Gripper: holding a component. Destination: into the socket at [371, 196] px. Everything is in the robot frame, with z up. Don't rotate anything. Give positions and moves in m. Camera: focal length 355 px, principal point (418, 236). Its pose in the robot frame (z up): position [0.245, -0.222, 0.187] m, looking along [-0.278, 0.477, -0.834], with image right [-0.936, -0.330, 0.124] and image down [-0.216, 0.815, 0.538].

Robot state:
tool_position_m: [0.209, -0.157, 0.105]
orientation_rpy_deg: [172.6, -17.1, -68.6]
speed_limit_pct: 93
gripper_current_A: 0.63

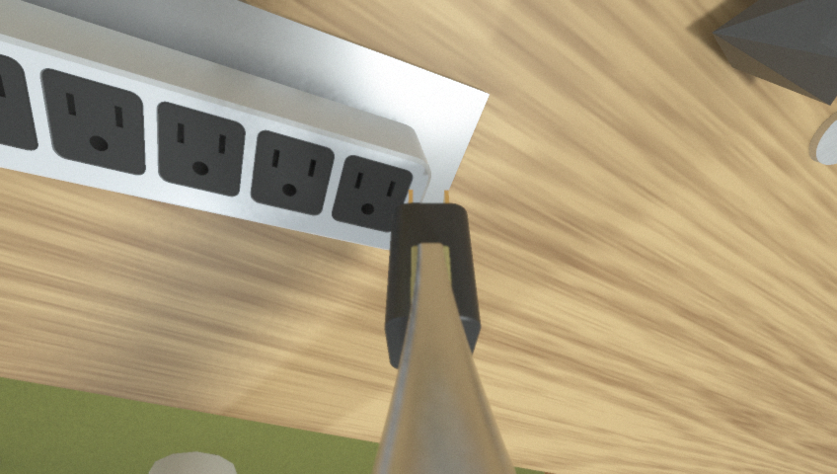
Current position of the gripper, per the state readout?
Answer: [0.209, -0.157, 0.105]

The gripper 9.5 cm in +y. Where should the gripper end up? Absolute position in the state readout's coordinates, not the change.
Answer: [0.209, -0.062, 0.105]
